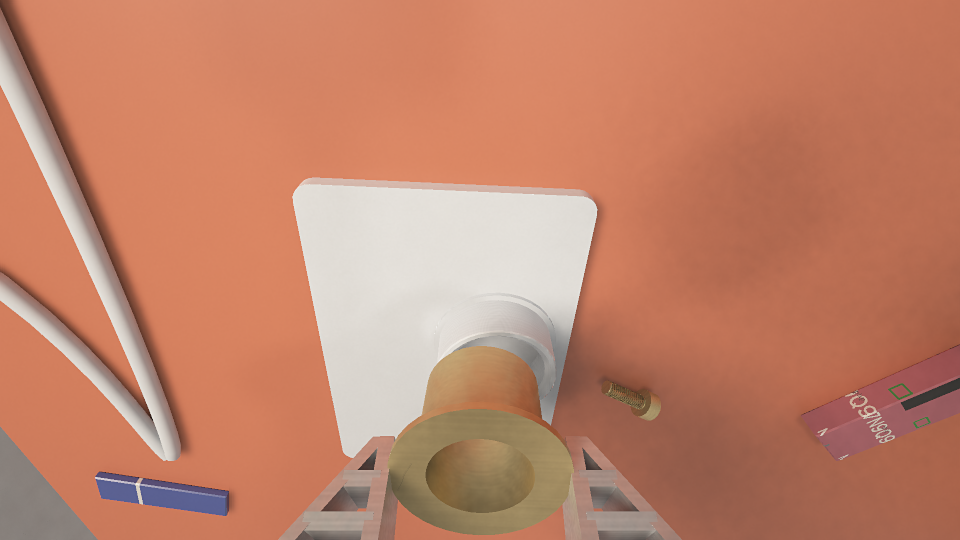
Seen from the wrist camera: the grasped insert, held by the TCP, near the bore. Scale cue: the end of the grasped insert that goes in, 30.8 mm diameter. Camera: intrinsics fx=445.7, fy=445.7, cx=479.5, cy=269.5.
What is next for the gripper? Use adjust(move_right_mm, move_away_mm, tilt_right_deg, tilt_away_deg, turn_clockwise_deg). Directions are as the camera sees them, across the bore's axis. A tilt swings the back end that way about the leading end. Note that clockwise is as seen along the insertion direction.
adjust(4.4, 16.5, 1, 7, 0)
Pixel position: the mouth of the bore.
(496, 376)
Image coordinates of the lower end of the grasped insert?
(482, 390)
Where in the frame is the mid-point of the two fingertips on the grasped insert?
(479, 447)
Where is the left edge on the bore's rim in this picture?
(447, 378)
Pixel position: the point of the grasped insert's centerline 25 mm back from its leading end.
(480, 467)
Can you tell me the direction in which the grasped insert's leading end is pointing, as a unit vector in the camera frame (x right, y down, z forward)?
[0.02, -0.46, 0.89]
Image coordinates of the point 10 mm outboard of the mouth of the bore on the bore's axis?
(497, 400)
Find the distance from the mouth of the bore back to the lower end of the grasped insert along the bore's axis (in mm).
20.2 mm
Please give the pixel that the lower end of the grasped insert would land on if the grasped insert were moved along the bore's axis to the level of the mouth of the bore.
(481, 340)
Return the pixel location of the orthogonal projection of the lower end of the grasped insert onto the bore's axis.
(498, 427)
